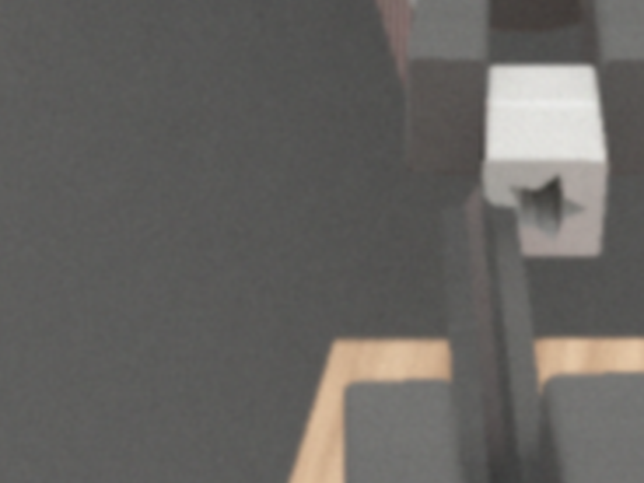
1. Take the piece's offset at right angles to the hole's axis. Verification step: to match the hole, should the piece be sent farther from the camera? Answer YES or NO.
NO
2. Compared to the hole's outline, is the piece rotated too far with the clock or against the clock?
against
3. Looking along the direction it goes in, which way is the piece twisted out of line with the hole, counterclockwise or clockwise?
It's twisted 19.0° counterclockwise out of line.
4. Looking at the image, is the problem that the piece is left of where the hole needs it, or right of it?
It's left of it.
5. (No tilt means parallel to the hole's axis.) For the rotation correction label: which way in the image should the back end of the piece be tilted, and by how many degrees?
Left, 3.7°
